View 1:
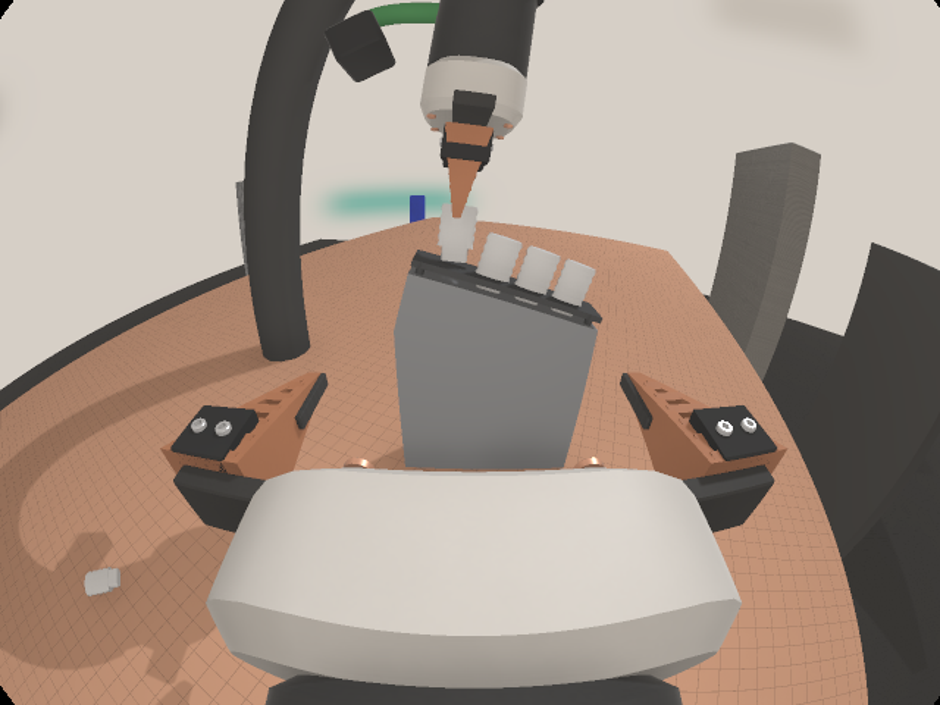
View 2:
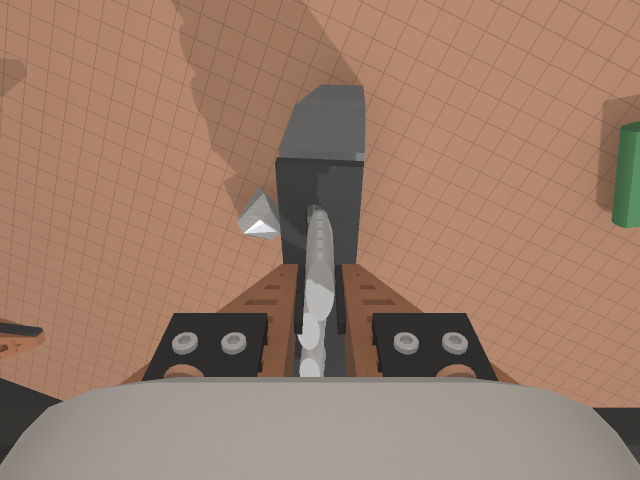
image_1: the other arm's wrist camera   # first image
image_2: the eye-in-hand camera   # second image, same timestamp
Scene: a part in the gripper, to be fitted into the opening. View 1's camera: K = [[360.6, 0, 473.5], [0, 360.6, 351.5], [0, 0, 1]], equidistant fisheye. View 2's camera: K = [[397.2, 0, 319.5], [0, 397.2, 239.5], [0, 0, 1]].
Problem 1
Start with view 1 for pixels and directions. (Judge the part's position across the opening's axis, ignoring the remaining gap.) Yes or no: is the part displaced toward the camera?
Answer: No

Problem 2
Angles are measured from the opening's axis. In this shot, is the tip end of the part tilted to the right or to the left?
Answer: It's tilted to the right.

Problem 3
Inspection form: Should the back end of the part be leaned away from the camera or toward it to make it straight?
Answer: The back end should be leaned 5° toward the camera.

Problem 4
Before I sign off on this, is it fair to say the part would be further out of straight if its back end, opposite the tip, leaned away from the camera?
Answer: Yes
